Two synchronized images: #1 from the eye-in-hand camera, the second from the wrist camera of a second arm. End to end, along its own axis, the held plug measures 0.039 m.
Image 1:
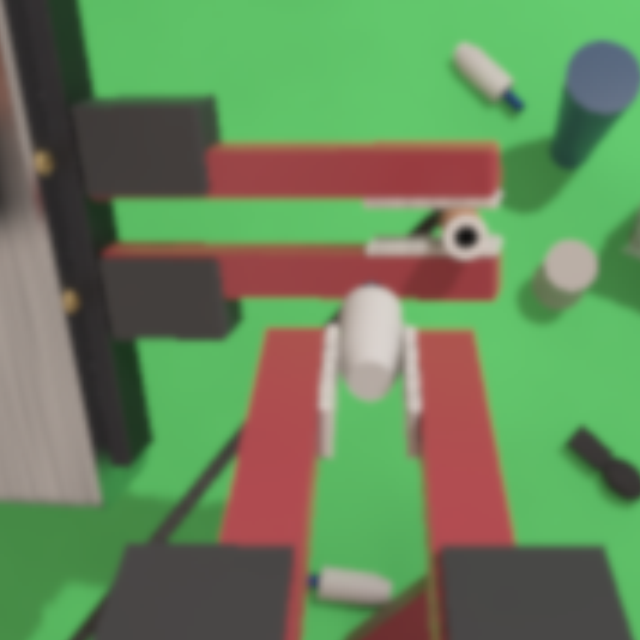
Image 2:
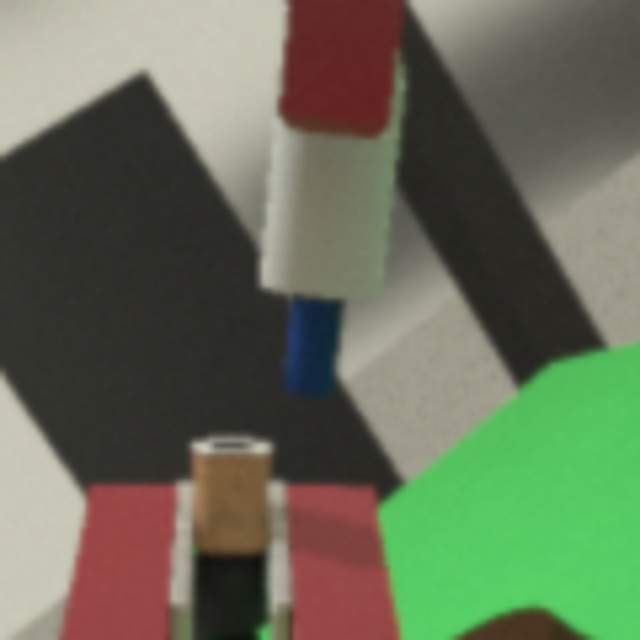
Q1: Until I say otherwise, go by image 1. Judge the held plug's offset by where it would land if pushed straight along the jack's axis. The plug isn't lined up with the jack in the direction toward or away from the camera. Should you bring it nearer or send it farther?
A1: Nearer

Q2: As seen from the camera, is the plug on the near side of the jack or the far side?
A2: far

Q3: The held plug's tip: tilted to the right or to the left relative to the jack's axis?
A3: Right

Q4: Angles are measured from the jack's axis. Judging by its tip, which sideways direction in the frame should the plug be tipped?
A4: Left

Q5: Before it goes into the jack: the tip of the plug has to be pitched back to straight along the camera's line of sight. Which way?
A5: Away from the lens

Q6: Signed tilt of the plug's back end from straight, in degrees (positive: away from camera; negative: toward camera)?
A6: +4.2°
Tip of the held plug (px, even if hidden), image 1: (371, 292)
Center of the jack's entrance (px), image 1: (466, 237)
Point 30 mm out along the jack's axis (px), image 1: (484, 280)
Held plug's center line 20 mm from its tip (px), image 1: (370, 334)
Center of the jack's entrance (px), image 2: (232, 447)
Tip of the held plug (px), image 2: (309, 395)
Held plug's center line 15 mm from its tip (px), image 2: (324, 251)
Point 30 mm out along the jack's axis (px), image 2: (233, 192)
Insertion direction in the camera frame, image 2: [-0.01, 0.97, 0.23]
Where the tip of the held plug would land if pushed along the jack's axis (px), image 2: (307, 483)
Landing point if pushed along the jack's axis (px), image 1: (369, 278)
